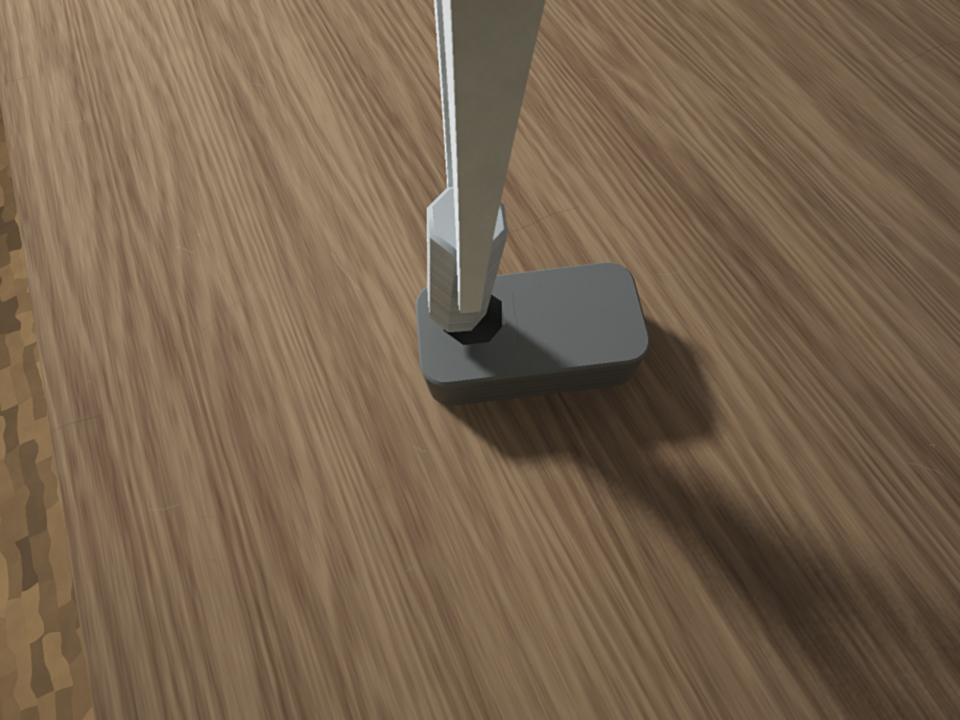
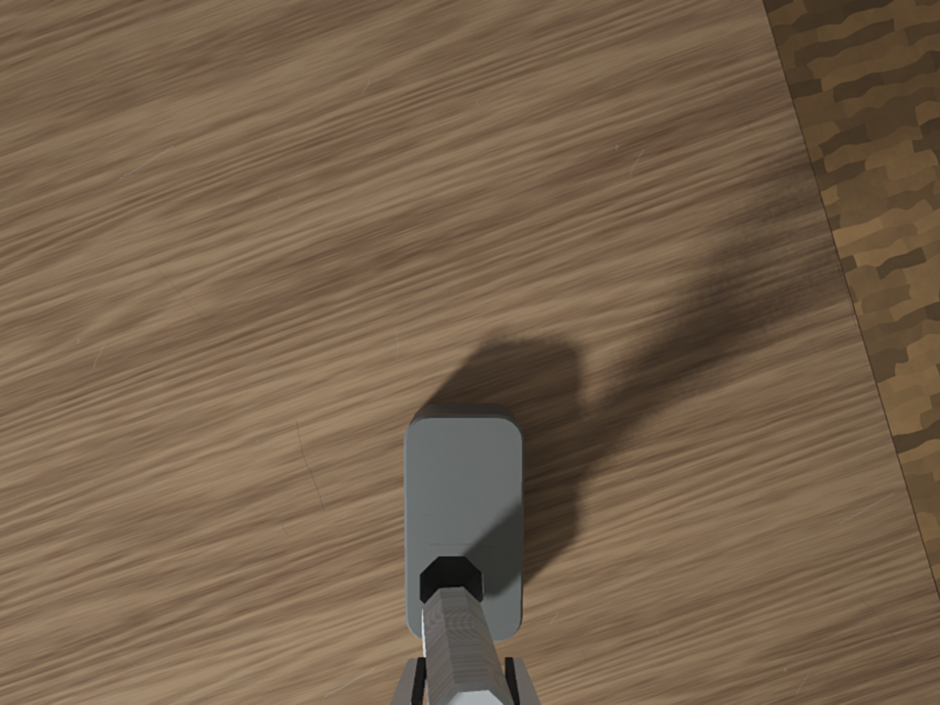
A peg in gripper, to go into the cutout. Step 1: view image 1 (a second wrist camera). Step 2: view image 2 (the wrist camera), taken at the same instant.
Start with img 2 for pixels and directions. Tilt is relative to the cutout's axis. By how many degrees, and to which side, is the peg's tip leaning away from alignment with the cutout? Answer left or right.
6.4 degrees, left
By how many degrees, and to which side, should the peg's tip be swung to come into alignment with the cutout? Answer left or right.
6.4 degrees, right
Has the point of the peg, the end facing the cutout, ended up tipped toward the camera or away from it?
Away from it
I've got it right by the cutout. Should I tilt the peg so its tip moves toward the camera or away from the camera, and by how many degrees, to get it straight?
Tip toward the camera, 7.4°
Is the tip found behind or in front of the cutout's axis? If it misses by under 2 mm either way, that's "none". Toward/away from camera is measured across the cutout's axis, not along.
Behind
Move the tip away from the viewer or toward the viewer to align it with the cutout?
Toward
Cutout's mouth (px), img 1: [472, 315]
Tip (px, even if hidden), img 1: [456, 306]
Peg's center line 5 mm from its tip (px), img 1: [457, 300]
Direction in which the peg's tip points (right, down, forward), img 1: [-0.08, 0.28, 0.96]
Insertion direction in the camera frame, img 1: [0.05, 0.38, 0.92]
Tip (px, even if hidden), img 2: [451, 615]
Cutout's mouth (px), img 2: [451, 587]
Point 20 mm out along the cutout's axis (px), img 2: [449, 621]
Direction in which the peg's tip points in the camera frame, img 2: [-0.12, 0.05, 0.99]
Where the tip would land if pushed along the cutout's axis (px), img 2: [451, 601]
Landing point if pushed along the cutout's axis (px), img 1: [458, 317]
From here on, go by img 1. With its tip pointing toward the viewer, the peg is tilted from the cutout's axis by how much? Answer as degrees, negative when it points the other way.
-7.0
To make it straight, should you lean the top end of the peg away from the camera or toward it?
away
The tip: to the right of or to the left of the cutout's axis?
Left
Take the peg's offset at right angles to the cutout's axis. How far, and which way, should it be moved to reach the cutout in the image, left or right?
5.1 mm right
